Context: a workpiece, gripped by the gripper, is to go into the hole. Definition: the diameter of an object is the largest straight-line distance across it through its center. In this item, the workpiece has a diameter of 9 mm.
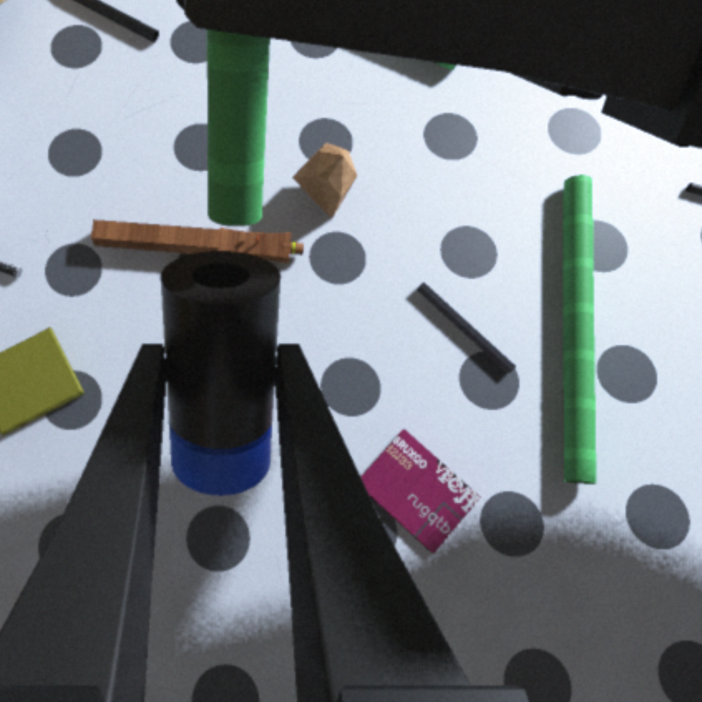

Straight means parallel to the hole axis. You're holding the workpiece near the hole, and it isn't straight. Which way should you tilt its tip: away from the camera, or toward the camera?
toward
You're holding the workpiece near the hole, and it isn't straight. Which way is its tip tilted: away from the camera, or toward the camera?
away
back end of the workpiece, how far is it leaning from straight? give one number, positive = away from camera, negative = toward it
-2.6°
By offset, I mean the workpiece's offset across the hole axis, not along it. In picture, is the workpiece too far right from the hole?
Yes
